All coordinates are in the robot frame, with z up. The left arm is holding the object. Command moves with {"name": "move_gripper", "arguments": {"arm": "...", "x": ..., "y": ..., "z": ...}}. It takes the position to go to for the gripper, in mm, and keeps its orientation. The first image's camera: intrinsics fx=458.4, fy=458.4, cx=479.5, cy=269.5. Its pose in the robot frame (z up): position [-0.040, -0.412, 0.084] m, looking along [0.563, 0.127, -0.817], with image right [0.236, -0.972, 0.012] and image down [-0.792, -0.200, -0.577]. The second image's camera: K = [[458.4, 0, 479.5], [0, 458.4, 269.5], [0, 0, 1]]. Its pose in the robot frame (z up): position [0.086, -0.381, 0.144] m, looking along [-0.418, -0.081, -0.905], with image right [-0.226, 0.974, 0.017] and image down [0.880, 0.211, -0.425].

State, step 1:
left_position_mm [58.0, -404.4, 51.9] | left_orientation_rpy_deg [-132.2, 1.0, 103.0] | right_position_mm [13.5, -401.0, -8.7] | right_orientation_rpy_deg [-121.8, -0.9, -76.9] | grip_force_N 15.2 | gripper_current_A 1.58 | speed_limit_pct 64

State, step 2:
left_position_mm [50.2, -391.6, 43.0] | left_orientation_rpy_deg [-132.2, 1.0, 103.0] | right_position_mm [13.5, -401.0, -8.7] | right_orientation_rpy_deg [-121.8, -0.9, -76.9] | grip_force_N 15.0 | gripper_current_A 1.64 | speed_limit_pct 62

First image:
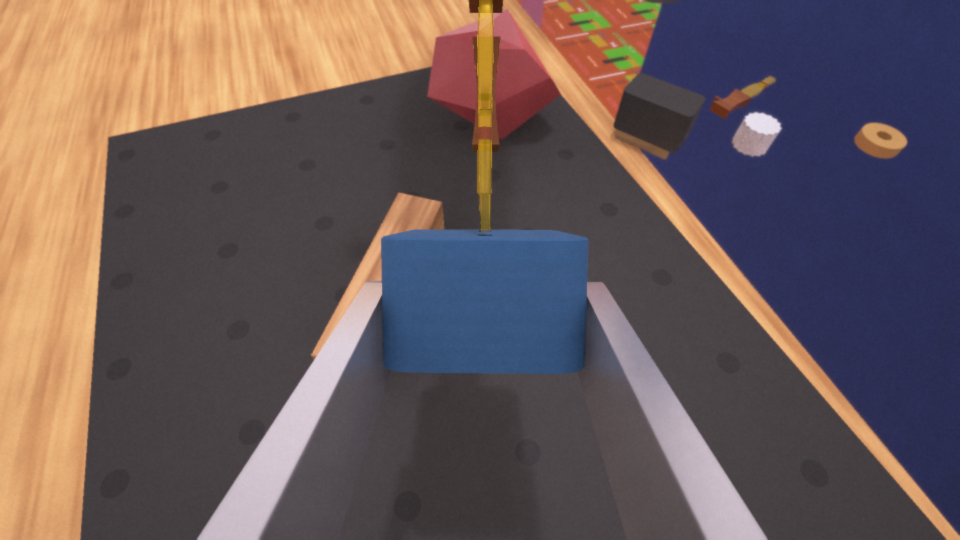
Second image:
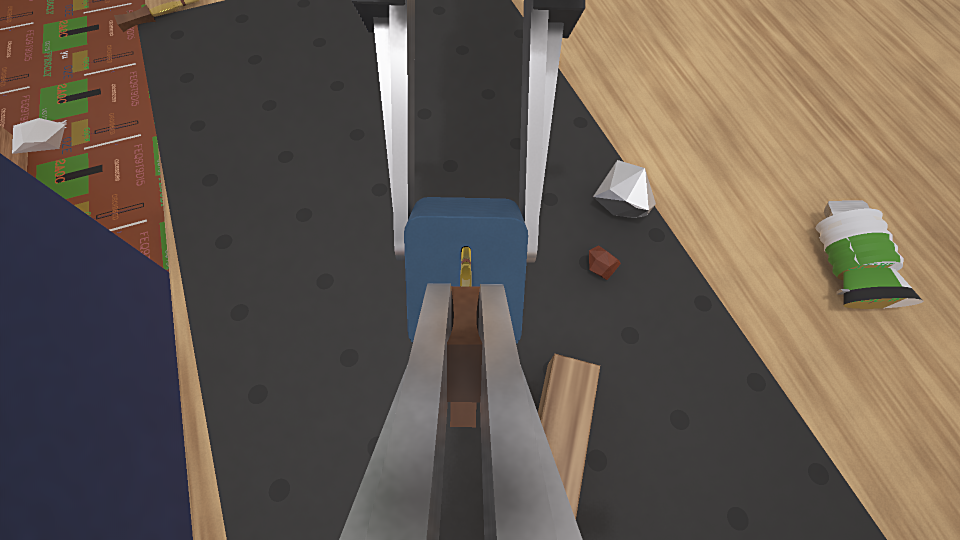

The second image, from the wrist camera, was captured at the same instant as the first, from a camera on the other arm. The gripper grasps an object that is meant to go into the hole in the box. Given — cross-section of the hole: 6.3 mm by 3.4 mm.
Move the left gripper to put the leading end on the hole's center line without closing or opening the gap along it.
{"name": "move_gripper", "arguments": {"arm": "left", "x": 52.3, "y": -391.3, "z": 40.7}}
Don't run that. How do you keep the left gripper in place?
{"name": "move_gripper", "arguments": {"arm": "left", "x": 50.2, "y": -391.6, "z": 43.0}}
